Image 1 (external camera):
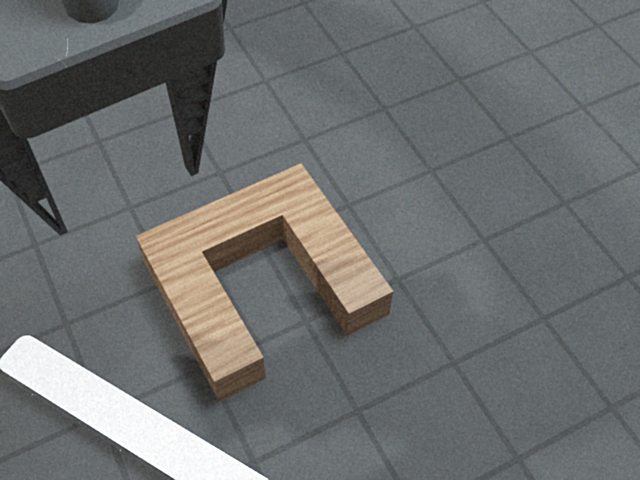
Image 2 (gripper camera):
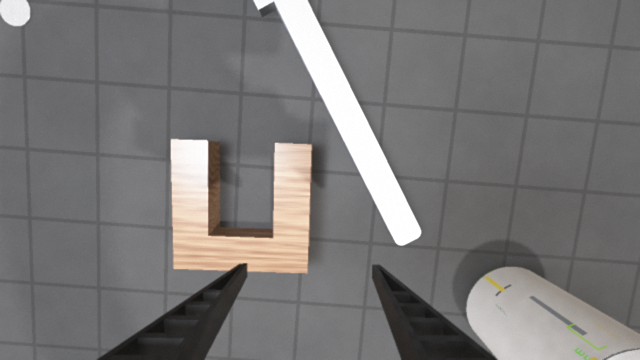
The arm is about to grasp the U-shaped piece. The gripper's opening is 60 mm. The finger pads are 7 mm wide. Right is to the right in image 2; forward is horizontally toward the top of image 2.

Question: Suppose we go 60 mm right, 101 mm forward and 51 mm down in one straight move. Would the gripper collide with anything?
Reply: No.
